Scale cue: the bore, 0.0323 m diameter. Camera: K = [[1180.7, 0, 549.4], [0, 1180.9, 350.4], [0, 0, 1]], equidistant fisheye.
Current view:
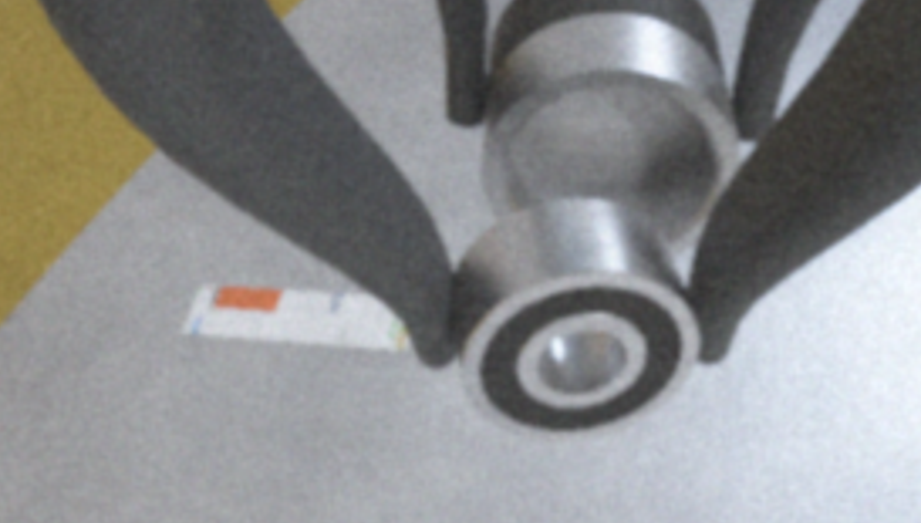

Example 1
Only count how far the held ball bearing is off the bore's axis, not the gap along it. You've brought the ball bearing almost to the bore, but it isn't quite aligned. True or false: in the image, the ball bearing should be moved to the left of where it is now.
False
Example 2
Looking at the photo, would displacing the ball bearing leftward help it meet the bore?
No
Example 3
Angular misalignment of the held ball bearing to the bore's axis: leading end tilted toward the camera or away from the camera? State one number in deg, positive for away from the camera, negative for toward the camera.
+2
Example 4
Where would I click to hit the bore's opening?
[611, 177]
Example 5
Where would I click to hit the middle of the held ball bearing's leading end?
[563, 289]
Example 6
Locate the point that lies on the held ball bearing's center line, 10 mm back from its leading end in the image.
[576, 339]
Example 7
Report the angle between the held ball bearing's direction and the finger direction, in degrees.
63
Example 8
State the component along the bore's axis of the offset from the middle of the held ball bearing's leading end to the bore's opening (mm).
24.5
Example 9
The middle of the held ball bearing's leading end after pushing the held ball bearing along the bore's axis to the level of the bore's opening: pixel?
[562, 177]
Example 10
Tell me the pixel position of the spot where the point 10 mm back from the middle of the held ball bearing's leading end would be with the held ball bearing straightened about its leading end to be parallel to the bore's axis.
[563, 342]
